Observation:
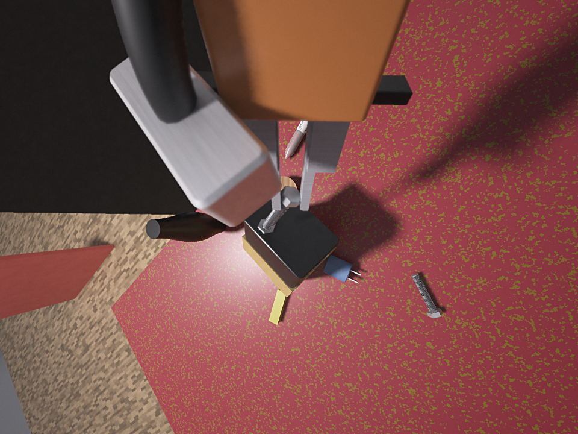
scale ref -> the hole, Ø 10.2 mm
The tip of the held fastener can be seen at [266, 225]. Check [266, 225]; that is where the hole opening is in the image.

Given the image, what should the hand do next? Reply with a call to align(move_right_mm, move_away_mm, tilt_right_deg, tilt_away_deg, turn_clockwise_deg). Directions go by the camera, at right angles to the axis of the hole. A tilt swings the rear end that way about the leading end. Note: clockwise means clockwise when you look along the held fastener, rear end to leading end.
align(0.1, 5.3, -17, -1, 0)
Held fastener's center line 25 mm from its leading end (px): [276, 214]
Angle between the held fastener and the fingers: 24°
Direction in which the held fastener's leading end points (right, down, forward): [-0.43, 0.42, 0.80]
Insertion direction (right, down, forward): [-0.15, 0.46, 0.88]
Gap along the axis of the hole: 10.0 mm
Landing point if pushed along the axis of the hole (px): [266, 229]
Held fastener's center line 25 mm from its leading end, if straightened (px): [268, 212]
